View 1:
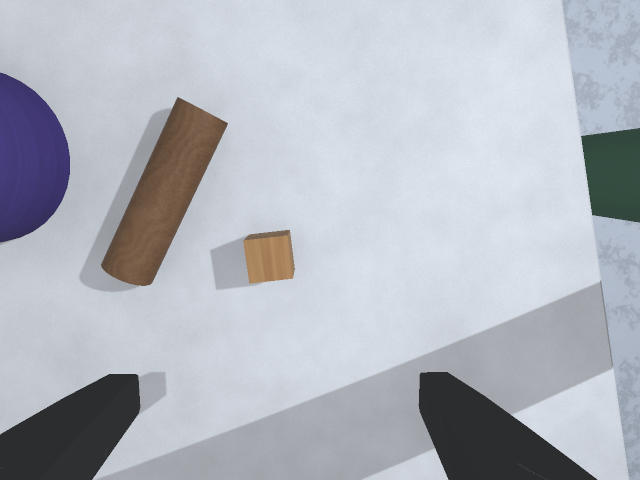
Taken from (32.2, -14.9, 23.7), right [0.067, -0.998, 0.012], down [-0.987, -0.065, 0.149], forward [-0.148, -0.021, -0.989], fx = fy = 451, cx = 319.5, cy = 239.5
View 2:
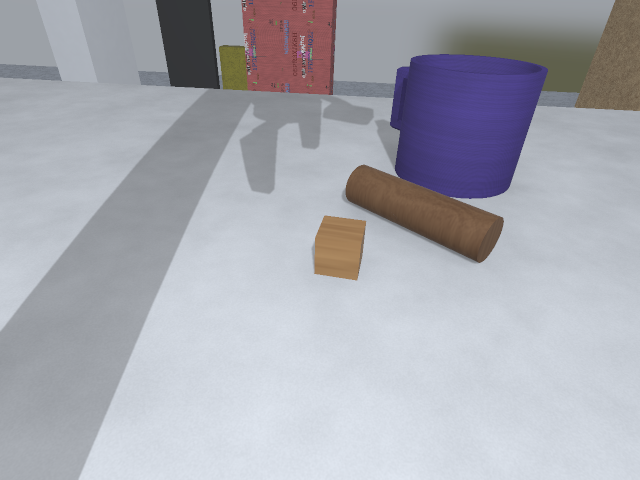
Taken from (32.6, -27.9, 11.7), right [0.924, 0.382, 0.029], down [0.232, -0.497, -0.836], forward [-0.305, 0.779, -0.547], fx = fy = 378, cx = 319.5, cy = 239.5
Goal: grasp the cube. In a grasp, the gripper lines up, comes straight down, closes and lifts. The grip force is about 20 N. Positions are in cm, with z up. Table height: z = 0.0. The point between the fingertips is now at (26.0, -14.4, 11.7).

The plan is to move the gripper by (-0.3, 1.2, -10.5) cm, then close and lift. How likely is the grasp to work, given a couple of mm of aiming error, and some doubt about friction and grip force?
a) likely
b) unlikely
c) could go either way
b

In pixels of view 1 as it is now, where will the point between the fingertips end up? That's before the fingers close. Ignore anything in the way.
(271, 297)

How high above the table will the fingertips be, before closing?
1.1 cm

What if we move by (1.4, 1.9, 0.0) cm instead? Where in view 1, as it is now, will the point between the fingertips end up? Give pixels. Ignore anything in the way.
(213, 338)

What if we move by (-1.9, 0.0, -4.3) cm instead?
(285, 383)
